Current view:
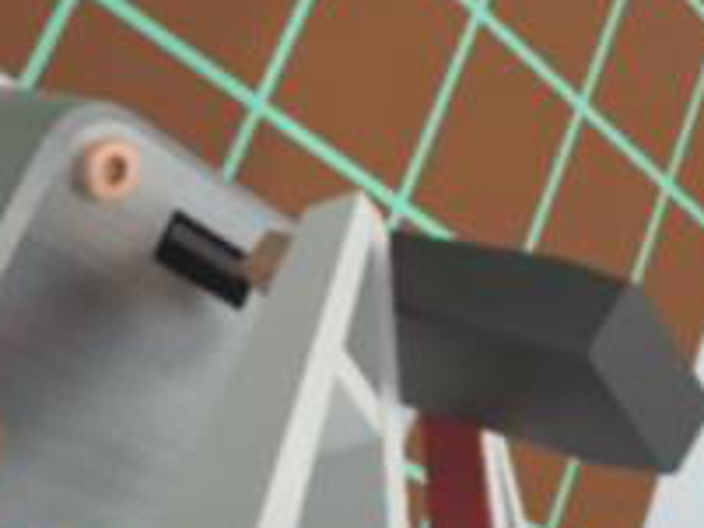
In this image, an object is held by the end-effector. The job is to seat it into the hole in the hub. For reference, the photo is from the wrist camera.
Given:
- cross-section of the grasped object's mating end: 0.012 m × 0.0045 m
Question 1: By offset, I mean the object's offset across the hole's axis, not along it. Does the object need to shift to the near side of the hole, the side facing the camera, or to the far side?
near
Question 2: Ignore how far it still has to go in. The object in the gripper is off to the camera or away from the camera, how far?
Away from the camera, 3.4 mm.
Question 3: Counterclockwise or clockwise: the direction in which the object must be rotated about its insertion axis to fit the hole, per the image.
counterclockwise
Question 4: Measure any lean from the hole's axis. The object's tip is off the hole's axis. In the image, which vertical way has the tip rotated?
Down
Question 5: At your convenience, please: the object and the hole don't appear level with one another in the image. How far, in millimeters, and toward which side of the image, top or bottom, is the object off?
Toward the bottom, 0.8 mm
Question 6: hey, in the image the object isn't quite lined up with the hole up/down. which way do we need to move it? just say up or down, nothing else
up
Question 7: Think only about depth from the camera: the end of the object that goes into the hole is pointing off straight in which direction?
Away from the camera
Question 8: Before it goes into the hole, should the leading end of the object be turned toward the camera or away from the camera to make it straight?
toward
